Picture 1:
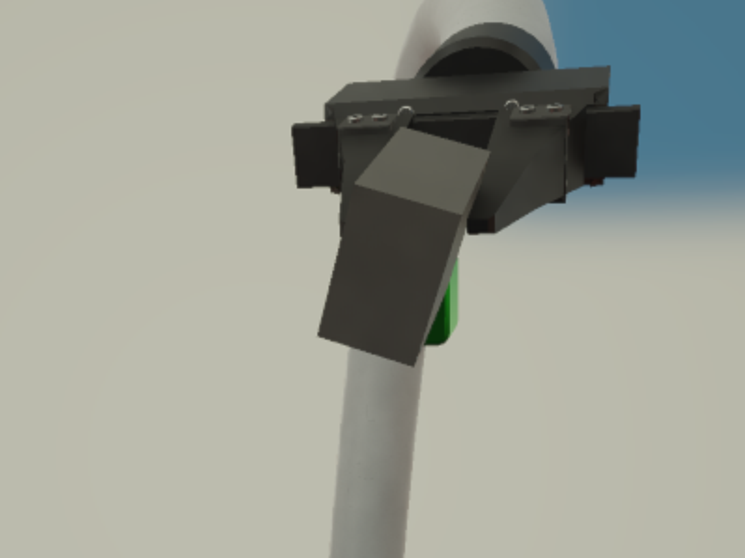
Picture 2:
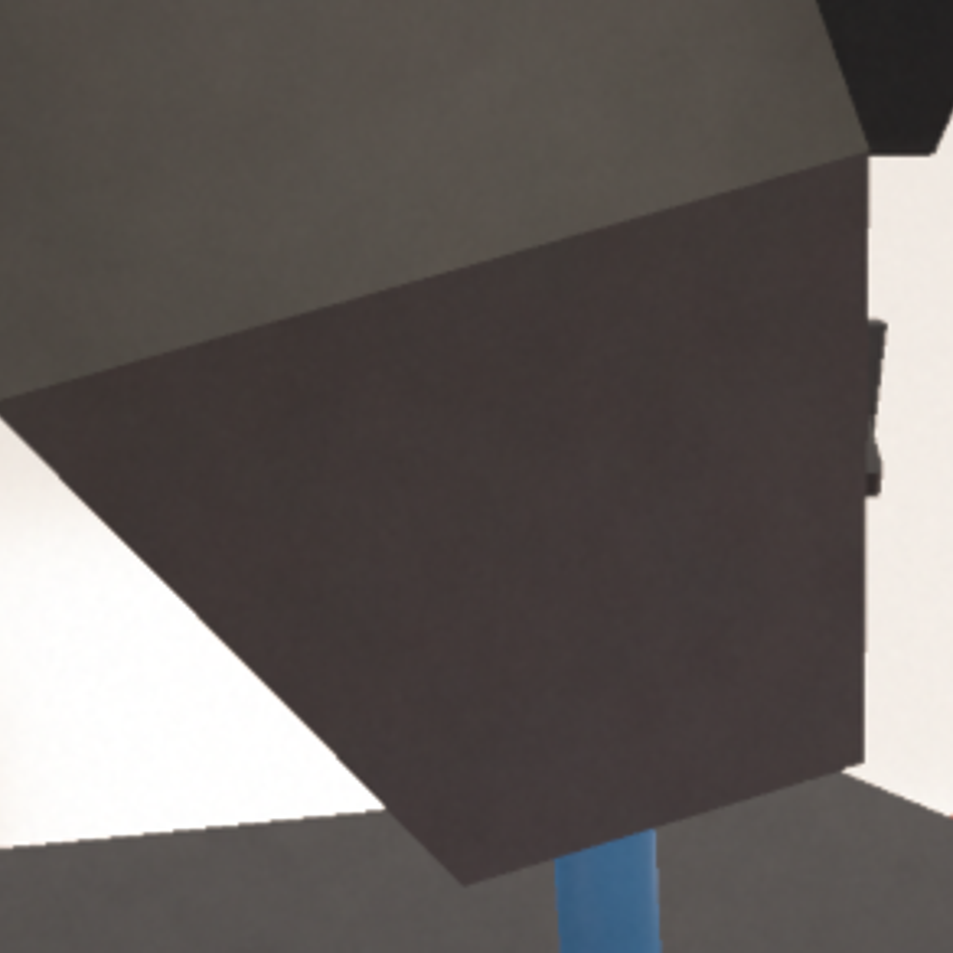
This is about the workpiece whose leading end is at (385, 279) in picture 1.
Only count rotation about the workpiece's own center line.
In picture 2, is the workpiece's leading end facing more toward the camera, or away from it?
away
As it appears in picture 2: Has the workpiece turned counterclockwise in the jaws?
yes
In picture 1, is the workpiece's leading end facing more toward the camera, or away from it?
toward
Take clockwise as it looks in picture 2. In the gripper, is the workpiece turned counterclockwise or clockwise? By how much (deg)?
counterclockwise, 18°
